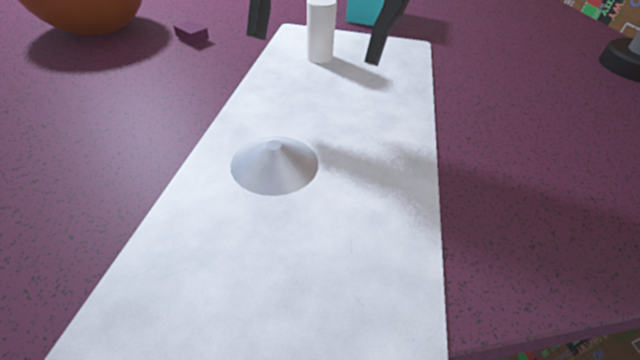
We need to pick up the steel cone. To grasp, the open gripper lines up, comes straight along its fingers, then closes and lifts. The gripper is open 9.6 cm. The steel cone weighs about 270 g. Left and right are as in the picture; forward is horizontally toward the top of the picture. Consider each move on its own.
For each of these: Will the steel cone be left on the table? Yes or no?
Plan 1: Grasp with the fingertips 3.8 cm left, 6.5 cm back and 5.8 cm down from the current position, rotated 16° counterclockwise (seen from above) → Yes
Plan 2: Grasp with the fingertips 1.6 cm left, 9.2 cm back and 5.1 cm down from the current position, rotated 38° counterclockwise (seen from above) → Yes
